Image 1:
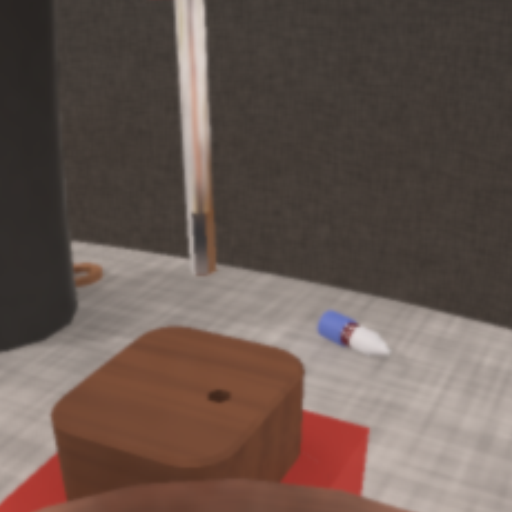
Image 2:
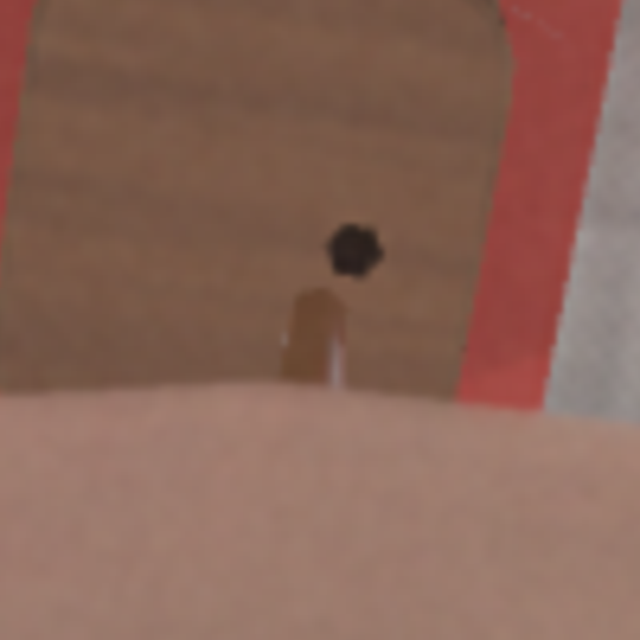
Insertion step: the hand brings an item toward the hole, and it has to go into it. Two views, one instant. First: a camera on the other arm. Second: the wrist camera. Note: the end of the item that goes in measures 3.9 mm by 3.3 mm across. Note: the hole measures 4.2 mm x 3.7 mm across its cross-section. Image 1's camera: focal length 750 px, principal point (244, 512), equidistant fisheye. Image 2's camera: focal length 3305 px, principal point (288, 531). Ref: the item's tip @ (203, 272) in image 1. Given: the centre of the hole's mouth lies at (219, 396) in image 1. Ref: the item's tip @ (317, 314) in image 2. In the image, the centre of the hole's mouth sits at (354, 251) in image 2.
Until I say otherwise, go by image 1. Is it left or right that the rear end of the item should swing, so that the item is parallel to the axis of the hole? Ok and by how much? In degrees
Right, 1°

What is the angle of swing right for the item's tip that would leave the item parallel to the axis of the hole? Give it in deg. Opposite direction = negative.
-1

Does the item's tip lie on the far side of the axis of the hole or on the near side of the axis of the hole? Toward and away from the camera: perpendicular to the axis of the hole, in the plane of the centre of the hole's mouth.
Far side

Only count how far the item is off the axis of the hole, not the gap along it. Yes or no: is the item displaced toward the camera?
No

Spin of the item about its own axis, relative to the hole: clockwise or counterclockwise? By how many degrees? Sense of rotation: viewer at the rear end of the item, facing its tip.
Unclear from this view: probably between 0° and 28° counterclockwise. A closer look or another angle would help.

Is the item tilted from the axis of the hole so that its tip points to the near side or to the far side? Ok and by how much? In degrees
Near side, 1°
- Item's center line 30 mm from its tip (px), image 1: (193, 73)
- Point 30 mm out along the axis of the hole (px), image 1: (214, 217)
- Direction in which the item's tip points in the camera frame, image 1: [0.03, 0.77, 0.64]
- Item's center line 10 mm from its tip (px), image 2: (313, 361)
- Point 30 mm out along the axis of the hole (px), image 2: (361, 391)
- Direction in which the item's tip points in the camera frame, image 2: [0.03, -0.35, 0.94]
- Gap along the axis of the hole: 20.4 mm
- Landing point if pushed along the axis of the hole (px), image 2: (316, 225)
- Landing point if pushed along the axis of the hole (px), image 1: (207, 387)
